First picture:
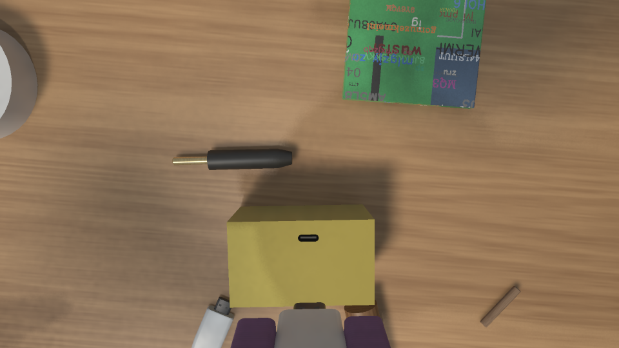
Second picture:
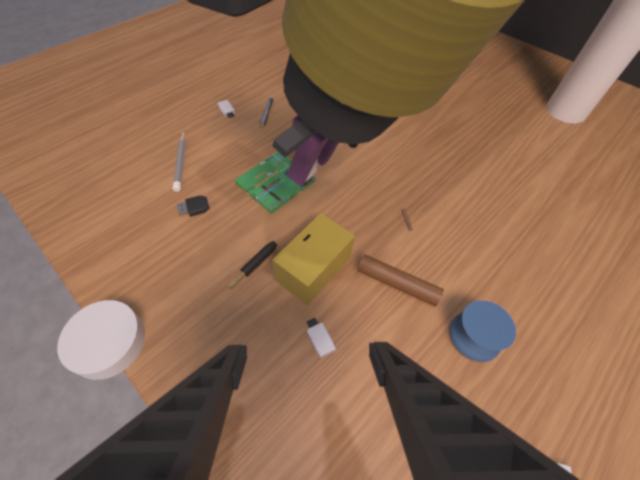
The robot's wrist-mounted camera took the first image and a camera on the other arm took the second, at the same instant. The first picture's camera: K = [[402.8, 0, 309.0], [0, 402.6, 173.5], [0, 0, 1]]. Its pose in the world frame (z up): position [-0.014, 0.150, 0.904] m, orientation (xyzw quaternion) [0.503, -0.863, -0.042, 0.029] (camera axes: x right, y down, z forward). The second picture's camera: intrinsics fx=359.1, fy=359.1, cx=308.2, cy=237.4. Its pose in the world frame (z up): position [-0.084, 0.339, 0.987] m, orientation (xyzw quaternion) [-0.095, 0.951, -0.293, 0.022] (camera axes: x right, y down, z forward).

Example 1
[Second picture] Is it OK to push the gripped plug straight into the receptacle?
Yes. It's lined up and straight, so push it straight in.
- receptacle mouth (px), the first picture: [308, 238]
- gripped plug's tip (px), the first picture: [309, 306]
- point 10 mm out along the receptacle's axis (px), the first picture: [308, 244]
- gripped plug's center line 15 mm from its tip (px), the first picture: [310, 335]
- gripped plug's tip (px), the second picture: [307, 182]
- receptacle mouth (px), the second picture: [306, 237]
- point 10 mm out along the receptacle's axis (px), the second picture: [306, 230]
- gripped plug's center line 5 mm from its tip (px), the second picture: [307, 177]
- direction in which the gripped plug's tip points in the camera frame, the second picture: [-0.01, 0.56, 0.83]
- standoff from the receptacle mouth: 68.0 mm
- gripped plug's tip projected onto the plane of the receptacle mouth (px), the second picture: [306, 237]
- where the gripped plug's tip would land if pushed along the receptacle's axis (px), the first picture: [308, 238]
